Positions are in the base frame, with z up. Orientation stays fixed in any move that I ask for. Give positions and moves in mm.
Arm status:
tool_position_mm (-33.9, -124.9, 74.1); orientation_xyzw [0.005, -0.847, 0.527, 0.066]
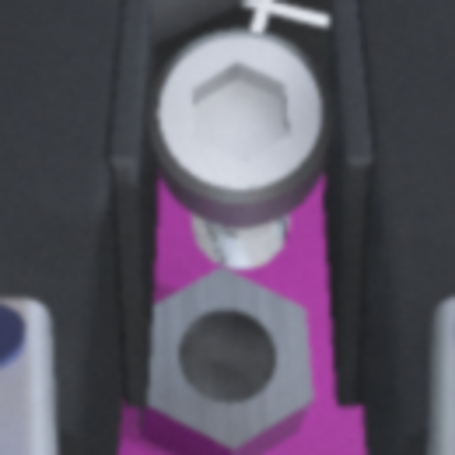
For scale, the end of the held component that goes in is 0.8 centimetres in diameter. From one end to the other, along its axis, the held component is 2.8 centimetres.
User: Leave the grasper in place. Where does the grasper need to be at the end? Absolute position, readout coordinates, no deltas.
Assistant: (-33.9, -124.9, 74.1)
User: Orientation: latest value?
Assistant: [0.005, -0.847, 0.527, 0.066]
